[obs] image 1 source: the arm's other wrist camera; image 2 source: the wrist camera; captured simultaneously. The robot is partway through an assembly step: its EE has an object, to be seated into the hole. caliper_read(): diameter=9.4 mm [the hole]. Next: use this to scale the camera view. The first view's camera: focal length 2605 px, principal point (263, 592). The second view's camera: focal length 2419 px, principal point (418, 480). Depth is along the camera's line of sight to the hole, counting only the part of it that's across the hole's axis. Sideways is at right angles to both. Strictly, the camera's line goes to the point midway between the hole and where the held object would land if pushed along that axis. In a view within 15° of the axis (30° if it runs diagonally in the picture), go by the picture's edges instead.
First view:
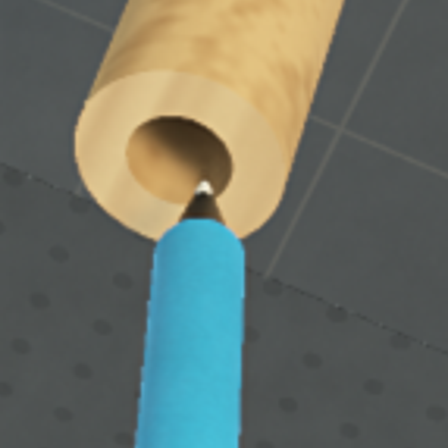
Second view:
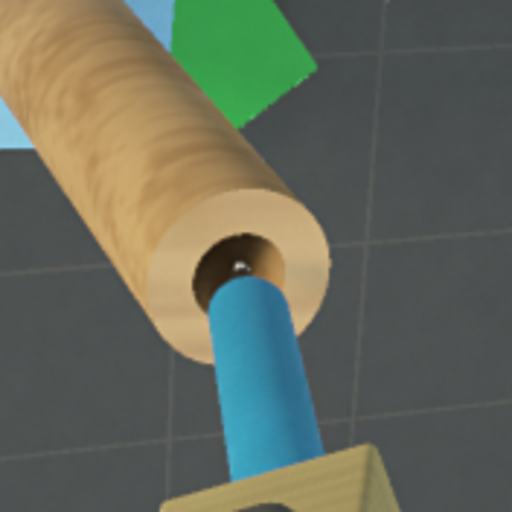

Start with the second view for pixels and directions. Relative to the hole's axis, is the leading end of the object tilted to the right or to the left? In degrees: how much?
9° right

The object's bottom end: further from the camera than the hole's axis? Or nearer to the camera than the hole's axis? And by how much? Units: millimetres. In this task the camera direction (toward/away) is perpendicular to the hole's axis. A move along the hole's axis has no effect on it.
2.7 mm nearer

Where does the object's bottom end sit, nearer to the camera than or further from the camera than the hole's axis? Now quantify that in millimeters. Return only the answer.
2.7 mm nearer

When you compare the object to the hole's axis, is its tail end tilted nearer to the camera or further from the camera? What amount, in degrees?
14° nearer

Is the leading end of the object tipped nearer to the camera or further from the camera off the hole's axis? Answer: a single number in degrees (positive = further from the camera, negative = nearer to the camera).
14
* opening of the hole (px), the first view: (179, 161)
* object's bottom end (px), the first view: (204, 185)
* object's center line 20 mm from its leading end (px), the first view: (196, 297)
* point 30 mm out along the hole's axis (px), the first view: (94, 392)
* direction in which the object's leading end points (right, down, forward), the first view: [0.01, -0.57, 0.82]
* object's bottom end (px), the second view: (239, 266)
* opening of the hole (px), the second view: (239, 278)
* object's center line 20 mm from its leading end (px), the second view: (253, 340)
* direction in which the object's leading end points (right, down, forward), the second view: [-0.13, -0.40, 0.91]
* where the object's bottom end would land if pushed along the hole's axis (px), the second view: (230, 254)
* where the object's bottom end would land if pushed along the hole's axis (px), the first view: (211, 164)

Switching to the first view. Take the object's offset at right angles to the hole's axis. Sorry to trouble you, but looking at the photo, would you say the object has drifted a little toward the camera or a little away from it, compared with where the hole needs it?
toward
